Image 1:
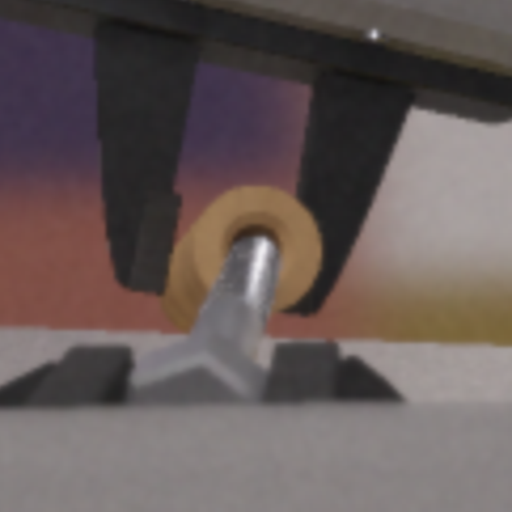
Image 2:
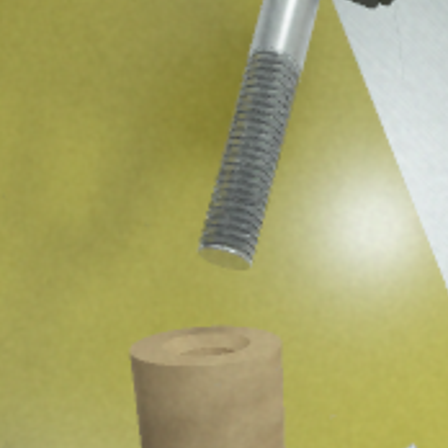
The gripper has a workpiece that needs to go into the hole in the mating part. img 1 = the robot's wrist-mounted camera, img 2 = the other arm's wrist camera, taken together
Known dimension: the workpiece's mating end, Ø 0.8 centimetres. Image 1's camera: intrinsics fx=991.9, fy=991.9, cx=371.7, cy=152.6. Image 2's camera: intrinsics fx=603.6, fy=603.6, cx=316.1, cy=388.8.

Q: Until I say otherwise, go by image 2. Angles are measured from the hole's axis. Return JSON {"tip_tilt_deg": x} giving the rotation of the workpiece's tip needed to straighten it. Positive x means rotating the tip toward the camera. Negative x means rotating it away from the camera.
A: {"tip_tilt_deg": -25}

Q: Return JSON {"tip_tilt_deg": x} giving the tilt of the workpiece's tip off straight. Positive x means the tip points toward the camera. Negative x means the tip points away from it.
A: {"tip_tilt_deg": 25}

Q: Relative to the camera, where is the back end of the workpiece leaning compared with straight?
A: Away from the camera

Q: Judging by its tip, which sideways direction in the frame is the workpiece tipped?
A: Left

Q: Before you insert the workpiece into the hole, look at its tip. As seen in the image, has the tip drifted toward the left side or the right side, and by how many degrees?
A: The left side, 18 degrees

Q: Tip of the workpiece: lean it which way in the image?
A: Right

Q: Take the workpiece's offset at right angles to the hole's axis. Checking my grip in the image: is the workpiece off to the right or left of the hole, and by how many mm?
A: Right, 3.1 mm

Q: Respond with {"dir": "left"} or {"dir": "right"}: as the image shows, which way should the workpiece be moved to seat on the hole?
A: {"dir": "left"}

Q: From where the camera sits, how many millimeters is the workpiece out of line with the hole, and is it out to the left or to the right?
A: 3.1 mm, to the right

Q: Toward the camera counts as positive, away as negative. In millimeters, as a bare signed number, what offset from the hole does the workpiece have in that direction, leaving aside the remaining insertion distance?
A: -3.9
